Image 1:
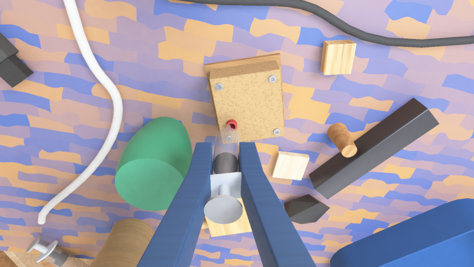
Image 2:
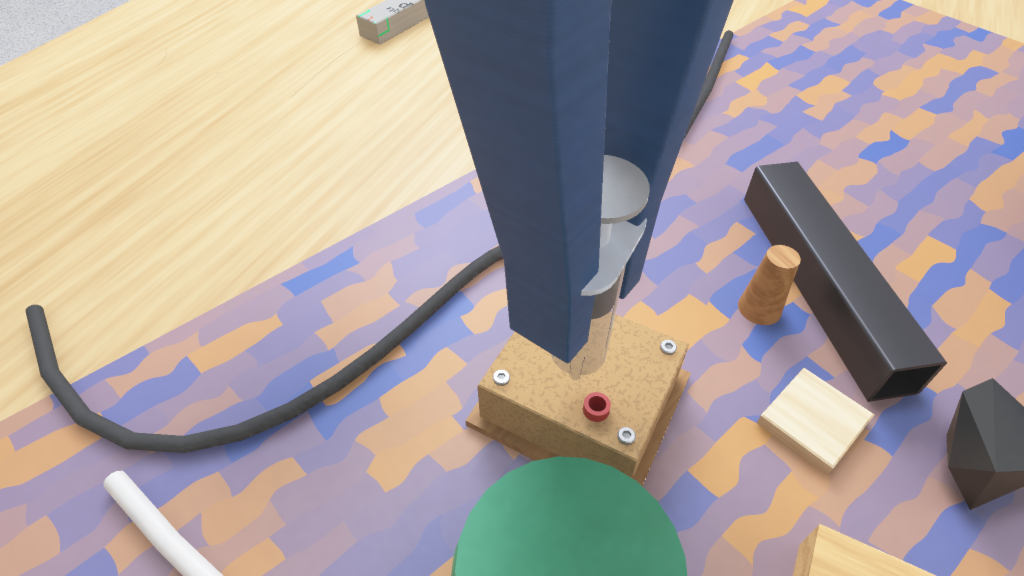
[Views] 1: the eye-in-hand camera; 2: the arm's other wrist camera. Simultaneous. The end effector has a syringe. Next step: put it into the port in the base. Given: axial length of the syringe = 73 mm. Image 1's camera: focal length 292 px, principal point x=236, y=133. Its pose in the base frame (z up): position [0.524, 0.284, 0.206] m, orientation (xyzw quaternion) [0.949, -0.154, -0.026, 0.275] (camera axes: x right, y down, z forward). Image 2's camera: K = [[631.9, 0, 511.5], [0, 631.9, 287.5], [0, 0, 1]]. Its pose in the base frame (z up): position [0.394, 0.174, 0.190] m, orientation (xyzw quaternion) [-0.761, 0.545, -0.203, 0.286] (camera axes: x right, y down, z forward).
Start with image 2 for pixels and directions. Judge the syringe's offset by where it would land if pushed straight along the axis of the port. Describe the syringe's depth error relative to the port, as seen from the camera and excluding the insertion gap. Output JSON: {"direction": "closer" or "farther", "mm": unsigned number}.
{"direction": "farther", "mm": 0.7}
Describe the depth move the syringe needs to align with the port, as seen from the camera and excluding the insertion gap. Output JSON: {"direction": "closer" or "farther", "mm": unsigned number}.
{"direction": "closer", "mm": 0.7}
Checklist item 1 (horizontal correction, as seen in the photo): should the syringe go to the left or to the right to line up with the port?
Right
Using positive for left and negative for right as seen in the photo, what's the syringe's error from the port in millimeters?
+7.6 mm
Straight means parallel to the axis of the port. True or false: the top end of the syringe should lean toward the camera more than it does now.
False
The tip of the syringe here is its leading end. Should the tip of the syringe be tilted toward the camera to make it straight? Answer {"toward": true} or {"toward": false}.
{"toward": true}
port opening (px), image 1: x=231, y=126
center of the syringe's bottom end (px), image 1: x=228, y=126
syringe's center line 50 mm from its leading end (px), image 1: x=225, y=177
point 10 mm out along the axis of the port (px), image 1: x=232, y=134
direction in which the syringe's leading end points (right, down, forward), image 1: [0.01, -0.56, 0.83]
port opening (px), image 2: x=597, y=403
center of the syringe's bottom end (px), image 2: x=574, y=375
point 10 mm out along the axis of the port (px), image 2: x=600, y=385
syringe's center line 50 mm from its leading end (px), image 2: x=591, y=261
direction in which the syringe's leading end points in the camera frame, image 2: [0.00, 0.62, 0.79]
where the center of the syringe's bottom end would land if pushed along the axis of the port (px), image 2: x=572, y=397
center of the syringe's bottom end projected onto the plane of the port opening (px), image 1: x=228, y=118
